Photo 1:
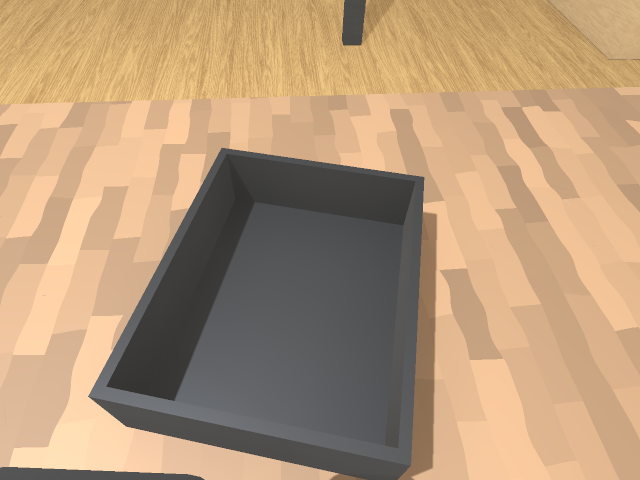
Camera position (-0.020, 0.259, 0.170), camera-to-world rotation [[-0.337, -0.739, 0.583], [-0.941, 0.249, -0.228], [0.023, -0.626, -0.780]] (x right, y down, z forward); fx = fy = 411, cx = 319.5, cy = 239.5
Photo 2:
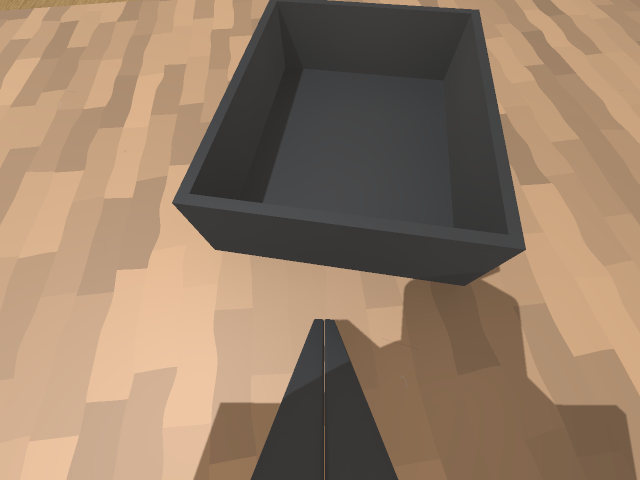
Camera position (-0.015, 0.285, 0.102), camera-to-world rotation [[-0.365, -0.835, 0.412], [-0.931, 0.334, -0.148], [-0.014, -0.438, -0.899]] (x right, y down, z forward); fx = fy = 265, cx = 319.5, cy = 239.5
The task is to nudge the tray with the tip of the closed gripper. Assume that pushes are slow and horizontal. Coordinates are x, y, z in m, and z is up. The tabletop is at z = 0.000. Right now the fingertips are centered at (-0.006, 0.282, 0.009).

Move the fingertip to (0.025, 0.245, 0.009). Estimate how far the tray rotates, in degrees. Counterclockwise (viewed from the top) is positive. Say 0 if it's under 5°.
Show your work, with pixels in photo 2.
The push goes from (324, 337) to (380, 224).
In photo 2, it goes mostly up.
The center of mass is at (353, 132). Projected to the push's height, it's at (353, 137).
The push's line passes right of the center of mass.
Pushing up, right of the center of mass, turns it counterclockwise.
Answer: 8

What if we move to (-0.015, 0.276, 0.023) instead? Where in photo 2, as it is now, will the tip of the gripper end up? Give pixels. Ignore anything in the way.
(356, 354)

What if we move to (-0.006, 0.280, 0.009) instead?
(329, 334)

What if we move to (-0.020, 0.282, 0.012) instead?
(341, 383)
